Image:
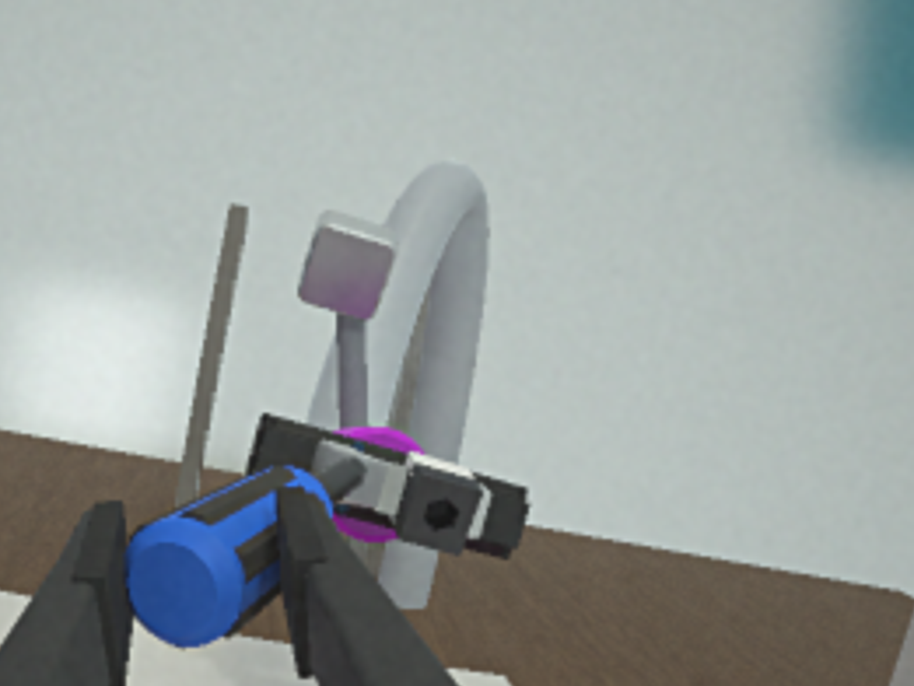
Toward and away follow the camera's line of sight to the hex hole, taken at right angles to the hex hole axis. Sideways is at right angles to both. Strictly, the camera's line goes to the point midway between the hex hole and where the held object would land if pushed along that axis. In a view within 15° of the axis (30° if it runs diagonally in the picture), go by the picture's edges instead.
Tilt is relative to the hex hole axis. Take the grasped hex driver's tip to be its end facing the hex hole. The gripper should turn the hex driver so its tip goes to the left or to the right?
So the tip goes to the left.
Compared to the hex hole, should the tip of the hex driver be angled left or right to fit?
Left.
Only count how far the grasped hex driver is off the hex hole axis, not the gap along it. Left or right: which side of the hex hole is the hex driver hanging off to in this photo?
left
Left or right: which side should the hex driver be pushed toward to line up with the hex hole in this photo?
right
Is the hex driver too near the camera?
Yes
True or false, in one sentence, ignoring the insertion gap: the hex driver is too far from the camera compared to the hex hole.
False, it is not too far from the camera.
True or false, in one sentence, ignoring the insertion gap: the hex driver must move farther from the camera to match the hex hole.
True, it must move farther from the camera.
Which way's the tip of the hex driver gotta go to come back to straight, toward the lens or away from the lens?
Toward
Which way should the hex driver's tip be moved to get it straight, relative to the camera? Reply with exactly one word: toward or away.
toward
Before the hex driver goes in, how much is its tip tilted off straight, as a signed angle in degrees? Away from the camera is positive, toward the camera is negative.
+14°
